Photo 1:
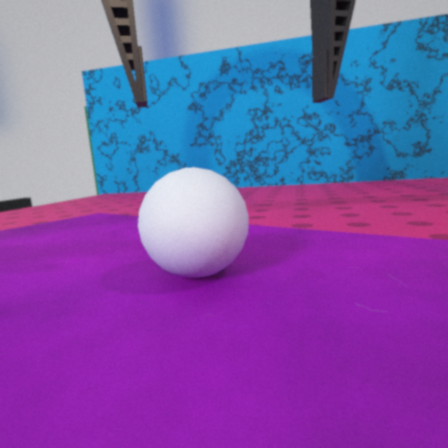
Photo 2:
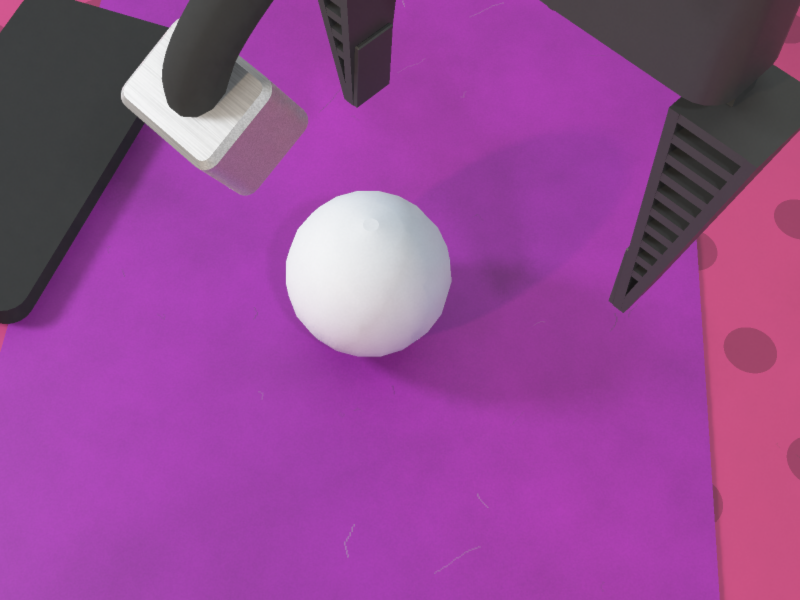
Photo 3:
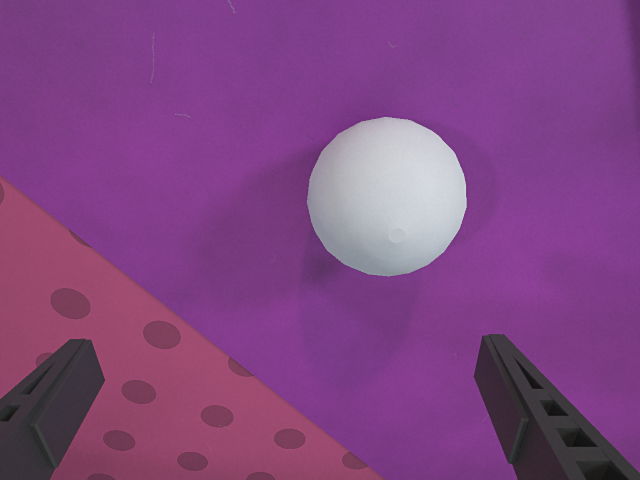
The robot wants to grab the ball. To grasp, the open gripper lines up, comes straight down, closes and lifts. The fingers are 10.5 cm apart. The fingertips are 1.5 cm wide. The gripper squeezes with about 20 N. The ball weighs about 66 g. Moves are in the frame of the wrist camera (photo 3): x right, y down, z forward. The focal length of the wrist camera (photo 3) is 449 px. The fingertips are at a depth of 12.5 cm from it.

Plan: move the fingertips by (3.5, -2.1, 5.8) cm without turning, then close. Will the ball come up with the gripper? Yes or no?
No

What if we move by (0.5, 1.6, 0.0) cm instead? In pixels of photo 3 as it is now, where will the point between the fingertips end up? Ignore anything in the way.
(306, 415)

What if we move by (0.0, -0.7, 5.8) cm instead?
(298, 303)

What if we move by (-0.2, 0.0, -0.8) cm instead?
(276, 365)

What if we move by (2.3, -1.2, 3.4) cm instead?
(360, 299)

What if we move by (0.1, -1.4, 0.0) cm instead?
(290, 306)

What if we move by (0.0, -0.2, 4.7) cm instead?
(296, 320)

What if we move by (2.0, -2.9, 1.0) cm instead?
(358, 253)
